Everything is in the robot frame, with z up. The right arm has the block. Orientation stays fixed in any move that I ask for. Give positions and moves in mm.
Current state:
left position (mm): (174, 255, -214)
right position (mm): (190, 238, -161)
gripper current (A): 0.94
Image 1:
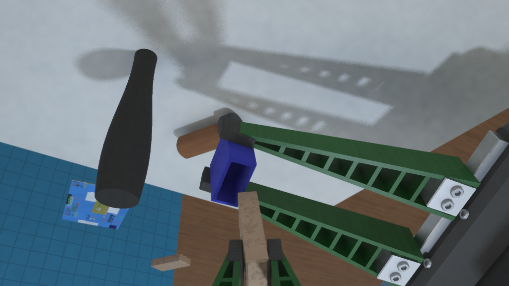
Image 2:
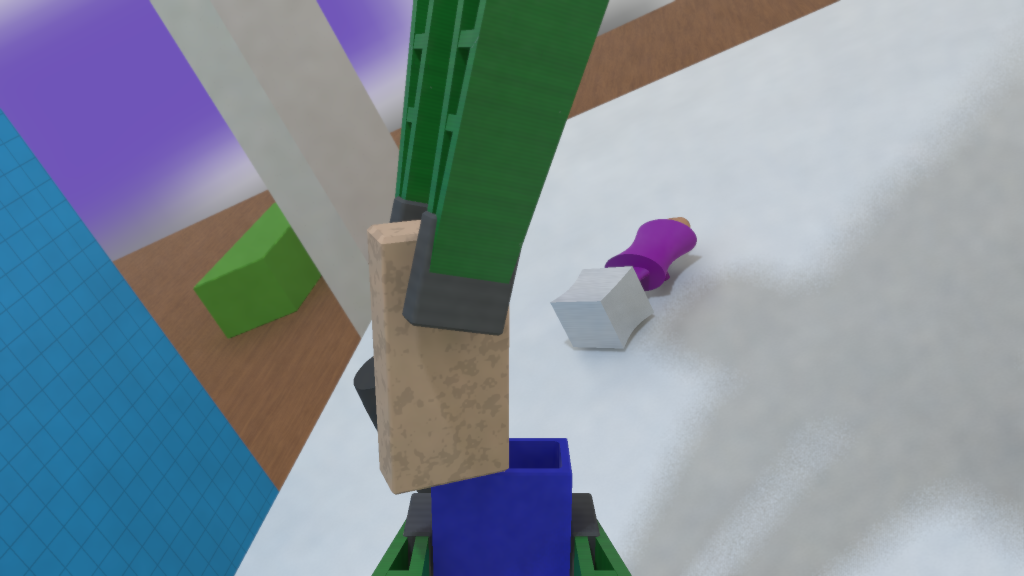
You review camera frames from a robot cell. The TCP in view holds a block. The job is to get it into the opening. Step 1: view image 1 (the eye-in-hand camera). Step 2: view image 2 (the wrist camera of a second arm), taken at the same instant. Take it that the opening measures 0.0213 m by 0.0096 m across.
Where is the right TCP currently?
(190, 238, -161)
